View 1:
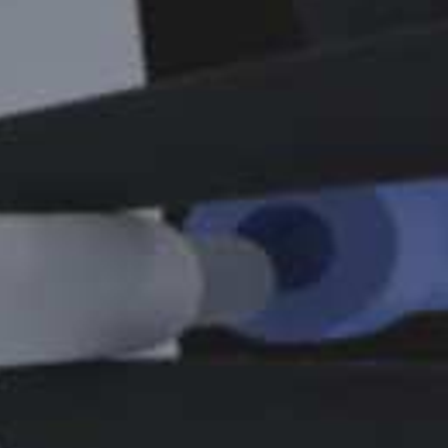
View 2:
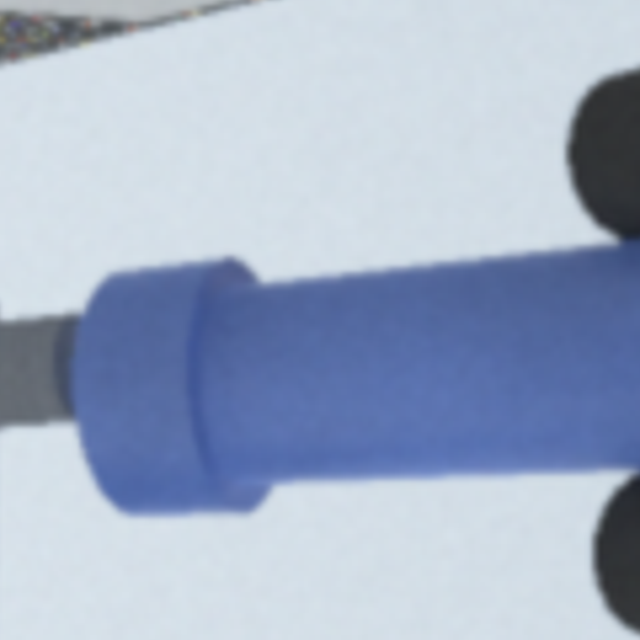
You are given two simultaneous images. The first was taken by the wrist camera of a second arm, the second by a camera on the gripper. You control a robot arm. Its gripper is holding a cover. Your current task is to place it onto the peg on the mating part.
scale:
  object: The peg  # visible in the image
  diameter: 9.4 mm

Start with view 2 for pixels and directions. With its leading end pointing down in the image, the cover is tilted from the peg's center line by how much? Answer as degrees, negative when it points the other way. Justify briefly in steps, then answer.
Leading end at (127, 394)
30 mm back along its center line: (538, 363)
If it were straight, that would be at (538, 362)
The difference has a component of 1.2 px down in the image
At about 14.47 px/mm, that's 1.2 / 14.47 = 0.1 mm
Its rear end leans asin(0.1 / 30) = 0° that way
Answer: 0
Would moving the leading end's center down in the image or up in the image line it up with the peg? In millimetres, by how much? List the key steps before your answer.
Leading end at (127, 394), peg at (79, 367)
Gap along the axis ≈ 5.6 mm
Pushed straight on, it lands at (64, 399)
Its miss has a component of 30.3 px down in the image
Scale that way ≈ 11.95 px/mm
Offset = 30.3 / 11.95 = 2.5 mm
Answer: 2.5 mm up
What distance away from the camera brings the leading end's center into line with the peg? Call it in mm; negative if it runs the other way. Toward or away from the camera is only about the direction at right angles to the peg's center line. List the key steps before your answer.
View 2: leading end at (127, 394), peg at (79, 367)
View 1: leading end at (280, 248), peg at (224, 279)
Let g be the gap along the axis, d the offset away from view 2's camera, and s the offset downward in view 2
s ≈ 2.5 mm
In view 2 it looks 3.6 mm out along the axis: 0.9 g + 0.44 d = 3.6
In view 1 it looks -3.1 mm across the axis (down is positive): 1.0 d + 0.01 s = -3.1
Solving: g = 5.5 mm, d = -3.1 mm
Answer: +3.1
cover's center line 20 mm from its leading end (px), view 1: (378, 246)
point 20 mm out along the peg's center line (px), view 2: (321, 345)
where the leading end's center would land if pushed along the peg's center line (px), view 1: (250, 249)
